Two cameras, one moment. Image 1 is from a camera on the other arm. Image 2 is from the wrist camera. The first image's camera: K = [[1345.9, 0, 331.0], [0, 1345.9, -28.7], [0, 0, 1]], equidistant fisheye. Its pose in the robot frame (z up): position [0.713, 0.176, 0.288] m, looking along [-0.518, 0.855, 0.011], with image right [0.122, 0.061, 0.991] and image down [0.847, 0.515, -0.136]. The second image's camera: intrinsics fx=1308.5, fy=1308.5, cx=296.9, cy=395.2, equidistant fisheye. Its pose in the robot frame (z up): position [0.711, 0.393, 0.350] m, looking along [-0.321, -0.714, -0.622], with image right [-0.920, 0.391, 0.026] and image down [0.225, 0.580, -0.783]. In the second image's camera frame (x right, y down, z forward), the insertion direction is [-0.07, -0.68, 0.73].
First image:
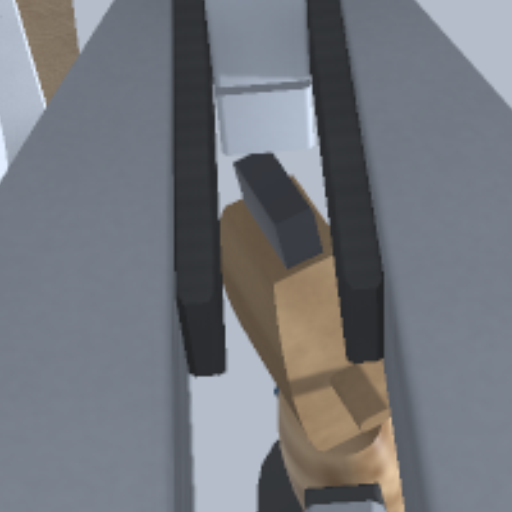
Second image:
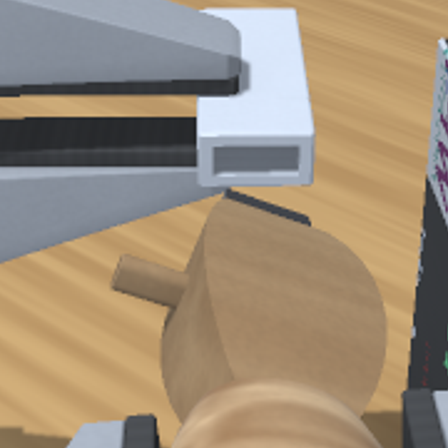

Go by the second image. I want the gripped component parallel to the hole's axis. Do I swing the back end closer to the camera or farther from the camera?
Farther
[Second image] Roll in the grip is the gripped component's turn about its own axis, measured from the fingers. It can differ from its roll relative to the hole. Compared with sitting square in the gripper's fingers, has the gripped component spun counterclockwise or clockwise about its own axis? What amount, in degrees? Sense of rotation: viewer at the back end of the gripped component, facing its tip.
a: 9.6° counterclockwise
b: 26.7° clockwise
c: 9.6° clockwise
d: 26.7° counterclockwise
b
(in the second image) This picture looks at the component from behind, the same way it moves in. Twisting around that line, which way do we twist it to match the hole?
Counterclockwise.
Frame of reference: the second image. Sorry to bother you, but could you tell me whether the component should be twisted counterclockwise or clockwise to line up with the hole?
Counterclockwise
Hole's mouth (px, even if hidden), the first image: [263, 99]
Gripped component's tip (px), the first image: [271, 184]
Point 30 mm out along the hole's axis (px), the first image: [282, 313]
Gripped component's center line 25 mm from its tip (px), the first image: [314, 342]
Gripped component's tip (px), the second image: [261, 216]
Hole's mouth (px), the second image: [256, 160]
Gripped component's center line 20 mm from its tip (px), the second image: [270, 321]
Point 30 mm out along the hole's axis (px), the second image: [270, 337]
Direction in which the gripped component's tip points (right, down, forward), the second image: [-0.07, -0.59, 0.81]
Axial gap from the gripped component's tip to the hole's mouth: 11 mm
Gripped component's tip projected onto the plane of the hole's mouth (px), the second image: [256, 160]
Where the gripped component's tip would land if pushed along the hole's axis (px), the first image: [264, 98]
